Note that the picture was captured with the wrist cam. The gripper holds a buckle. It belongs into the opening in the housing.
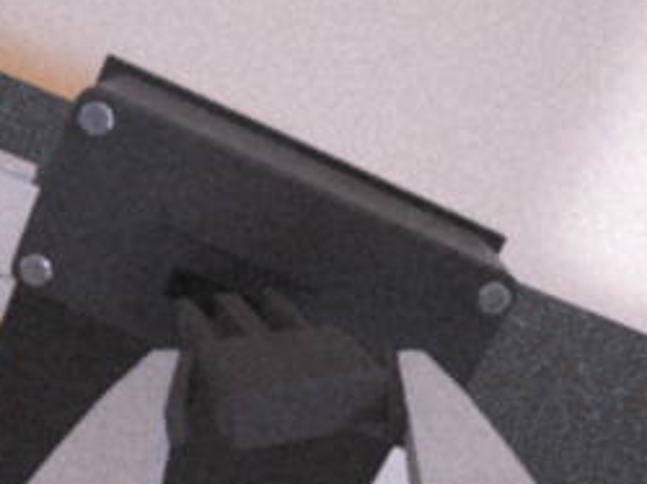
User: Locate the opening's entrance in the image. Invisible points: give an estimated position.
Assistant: (218, 302)
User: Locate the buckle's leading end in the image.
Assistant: (225, 307)
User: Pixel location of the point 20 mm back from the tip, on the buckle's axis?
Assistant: (255, 344)
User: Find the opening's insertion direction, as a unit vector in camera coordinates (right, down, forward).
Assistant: [-0.03, -0.21, 0.98]
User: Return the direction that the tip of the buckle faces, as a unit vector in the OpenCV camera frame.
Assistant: [-0.33, -0.18, 0.92]
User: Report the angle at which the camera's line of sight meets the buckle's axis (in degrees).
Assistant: 23
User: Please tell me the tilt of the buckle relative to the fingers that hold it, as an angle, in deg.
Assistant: 21
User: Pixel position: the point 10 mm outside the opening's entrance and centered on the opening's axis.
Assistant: (214, 320)
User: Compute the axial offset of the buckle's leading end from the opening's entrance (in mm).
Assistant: 4.7
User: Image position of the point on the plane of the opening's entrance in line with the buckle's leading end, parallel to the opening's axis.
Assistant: (227, 299)
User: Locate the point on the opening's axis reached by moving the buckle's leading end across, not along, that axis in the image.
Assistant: (216, 310)
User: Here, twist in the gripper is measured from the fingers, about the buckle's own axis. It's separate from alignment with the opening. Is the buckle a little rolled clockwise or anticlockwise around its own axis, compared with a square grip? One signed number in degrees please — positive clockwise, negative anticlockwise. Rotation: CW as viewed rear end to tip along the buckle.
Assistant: -1
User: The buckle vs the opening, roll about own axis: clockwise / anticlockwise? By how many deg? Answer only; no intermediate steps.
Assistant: 27° anticlockwise
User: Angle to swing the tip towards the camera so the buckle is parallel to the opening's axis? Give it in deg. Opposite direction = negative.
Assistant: 5
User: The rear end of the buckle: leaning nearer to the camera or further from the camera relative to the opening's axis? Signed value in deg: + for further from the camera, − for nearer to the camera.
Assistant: -5
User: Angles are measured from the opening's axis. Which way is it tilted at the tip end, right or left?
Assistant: left
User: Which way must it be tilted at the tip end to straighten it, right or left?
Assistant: right
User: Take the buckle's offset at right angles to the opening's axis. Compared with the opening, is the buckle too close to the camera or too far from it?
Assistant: Too close
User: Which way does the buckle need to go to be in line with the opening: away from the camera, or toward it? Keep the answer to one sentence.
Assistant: It needs to go away from the camera.
